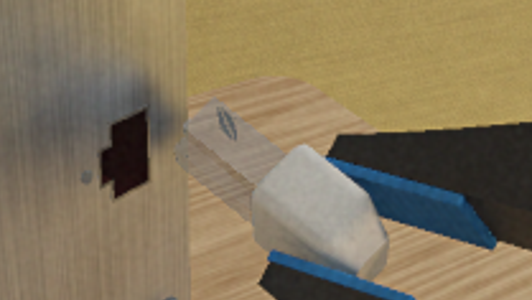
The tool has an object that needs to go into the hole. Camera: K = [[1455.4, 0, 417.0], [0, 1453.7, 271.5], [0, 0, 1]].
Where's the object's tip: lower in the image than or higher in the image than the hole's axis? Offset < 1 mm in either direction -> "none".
higher
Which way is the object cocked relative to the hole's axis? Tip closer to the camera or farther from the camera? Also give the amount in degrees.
15° closer
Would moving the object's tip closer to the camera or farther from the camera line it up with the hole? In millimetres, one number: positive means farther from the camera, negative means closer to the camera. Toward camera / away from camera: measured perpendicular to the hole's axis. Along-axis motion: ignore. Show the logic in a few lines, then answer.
Tip at (200,129), hole at (130,153)
Gap along the axis ≈ 4.7 mm
Pushed straight in, it lands at (176,118)
Its miss has a component of 27.1 px farther from the camera
Scale that way ≈ 4.33 px/mm
Offset = 27.1 / 4.33 = 6.3 mm
=> -6.3
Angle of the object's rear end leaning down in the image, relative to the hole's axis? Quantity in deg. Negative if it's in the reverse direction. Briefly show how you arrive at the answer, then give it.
Tip at (200,129)
30 mm back along its center line: (356,256)
If it were straight, that would be at (363,204)
The difference has a component of 50.1 px down in the image
At about 7.18 px/mm, that's 50.1 / 7.18 = 7.0 mm
Its rear end leans asin(7.0 / 30) = 13° that way, so its tip points up in the image
=> 13
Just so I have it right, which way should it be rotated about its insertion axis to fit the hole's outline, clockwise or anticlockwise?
Clockwise
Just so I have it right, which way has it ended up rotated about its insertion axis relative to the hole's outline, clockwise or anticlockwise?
Anticlockwise
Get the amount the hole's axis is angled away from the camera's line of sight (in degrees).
51
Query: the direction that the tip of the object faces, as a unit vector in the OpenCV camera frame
[-0.76, -0.62, 0.19]
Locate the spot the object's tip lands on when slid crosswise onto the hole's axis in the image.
(154,165)
